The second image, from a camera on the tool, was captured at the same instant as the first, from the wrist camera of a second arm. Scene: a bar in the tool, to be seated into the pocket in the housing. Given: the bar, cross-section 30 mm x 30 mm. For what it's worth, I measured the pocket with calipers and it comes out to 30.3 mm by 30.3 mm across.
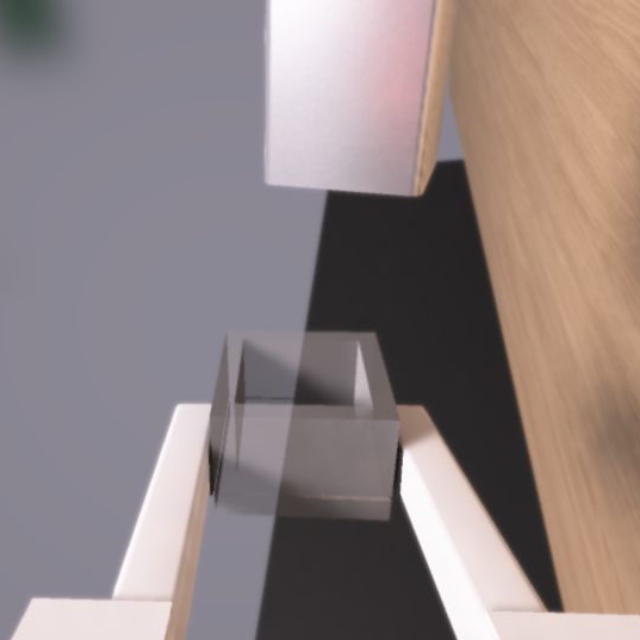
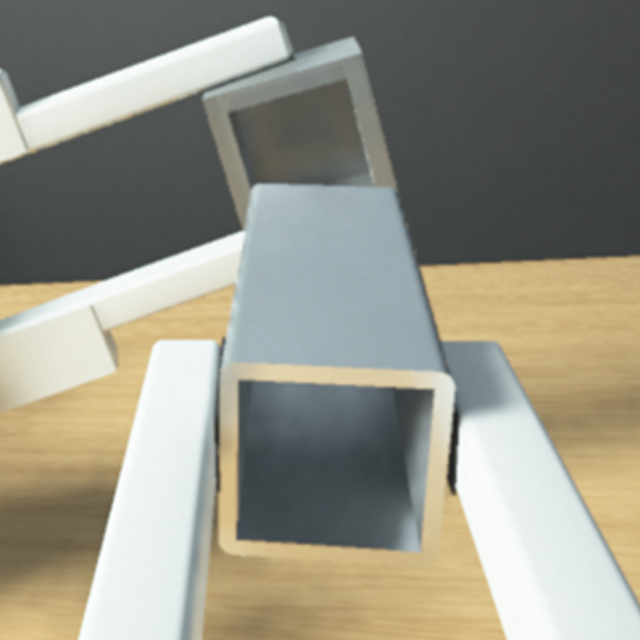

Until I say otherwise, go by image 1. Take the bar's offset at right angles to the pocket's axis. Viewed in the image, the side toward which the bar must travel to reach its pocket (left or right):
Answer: Left
